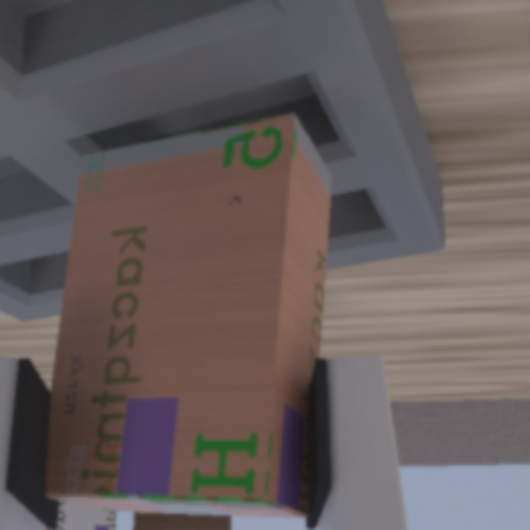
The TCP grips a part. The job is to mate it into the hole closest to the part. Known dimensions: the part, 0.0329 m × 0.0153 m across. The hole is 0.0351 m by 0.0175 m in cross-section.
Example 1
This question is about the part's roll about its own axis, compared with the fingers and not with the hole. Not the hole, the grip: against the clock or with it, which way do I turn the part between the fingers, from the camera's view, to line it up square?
with
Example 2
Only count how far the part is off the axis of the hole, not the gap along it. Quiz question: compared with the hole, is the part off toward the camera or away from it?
Toward it
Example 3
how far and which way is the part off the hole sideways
1 mm left
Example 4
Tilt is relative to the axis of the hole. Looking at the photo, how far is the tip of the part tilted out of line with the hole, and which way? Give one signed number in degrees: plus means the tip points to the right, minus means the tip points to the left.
5°
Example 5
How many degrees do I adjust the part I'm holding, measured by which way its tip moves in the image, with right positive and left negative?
-5°
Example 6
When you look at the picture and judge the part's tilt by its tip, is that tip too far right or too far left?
The tip is too far right.
